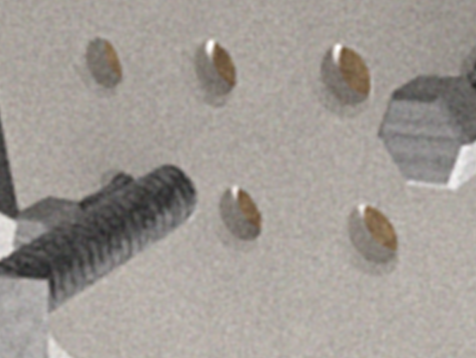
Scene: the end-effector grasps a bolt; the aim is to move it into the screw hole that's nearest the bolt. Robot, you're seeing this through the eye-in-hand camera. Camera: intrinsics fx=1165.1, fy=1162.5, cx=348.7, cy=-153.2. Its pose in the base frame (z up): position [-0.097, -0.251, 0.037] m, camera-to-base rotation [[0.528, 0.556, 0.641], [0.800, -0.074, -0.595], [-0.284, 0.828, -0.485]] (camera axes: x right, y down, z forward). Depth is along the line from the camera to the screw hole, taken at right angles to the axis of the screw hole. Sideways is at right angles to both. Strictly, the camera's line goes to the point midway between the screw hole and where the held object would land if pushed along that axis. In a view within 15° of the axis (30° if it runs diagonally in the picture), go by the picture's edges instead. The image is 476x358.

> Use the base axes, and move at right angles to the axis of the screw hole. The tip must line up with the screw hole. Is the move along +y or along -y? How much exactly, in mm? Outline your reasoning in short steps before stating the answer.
Move down in the image ≈ -1.2 mm, along [0.62, 0.43, 0.65]
Move farther from the camera ≈ 0.9 mm, along [0.30, -0.90, 0.31]
y: -1.2 × 0.43 + 0.9 × -0.9 = -1.3 mm
So: -y, 1.3 mm
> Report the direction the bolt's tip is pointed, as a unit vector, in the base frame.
[0.72, -0.05, -0.69]
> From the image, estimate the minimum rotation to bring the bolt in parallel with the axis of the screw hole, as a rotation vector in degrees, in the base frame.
[2, 0, 2]
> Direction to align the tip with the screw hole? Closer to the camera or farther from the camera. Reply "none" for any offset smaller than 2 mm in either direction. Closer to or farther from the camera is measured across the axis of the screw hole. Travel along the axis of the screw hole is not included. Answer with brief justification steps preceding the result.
Tip at x=176, y=192, screw hole at x=340, y=78
Gap along the axis ≈ 19.8 mm
Pushed straight in, it lands at x=355, y=87
Its miss has a component of 9.2 px closer to the camera
Scale that way ≈ 9.74 px/mm
Offset = 9.2 / 9.74 = 0.9 mm
So: none
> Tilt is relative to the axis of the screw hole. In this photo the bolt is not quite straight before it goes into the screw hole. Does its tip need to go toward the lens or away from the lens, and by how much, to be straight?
Toward the lens, 3°
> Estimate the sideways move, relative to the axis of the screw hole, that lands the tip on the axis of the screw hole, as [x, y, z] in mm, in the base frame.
[-0.4, -1.4, -0.5]
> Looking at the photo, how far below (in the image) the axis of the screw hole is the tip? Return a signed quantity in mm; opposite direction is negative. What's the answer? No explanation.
+1.2
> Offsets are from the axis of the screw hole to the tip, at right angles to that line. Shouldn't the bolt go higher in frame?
Yes
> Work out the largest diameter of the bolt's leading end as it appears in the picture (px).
62 px
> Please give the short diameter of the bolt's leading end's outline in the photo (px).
41 px
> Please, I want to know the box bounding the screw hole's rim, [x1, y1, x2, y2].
[314, 48, 365, 108]
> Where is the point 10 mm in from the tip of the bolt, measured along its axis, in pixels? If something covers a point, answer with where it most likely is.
x=58, y=265
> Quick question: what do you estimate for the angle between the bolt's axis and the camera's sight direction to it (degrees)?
48°
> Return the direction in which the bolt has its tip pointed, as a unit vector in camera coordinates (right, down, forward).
[0.54, -0.16, 0.83]
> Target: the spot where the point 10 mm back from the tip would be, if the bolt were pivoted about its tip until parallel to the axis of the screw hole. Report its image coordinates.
x=52, y=264
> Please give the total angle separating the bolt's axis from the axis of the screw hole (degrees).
3°
